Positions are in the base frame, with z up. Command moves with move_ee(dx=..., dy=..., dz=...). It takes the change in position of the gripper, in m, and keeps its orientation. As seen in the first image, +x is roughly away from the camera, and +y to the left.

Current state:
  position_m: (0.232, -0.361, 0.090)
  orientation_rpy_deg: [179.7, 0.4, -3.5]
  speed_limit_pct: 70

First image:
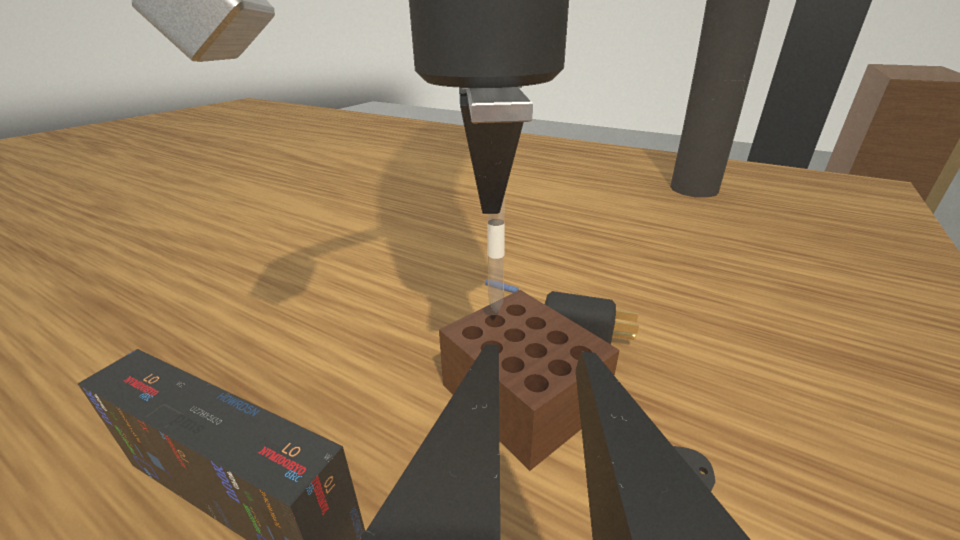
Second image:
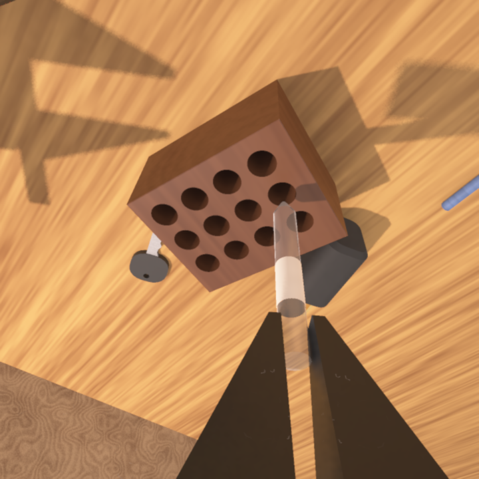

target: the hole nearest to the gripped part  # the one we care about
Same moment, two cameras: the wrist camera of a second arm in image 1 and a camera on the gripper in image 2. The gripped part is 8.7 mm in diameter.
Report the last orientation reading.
[179.7, 0.4, -3.5]

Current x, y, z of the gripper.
(0.232, -0.361, 0.090)
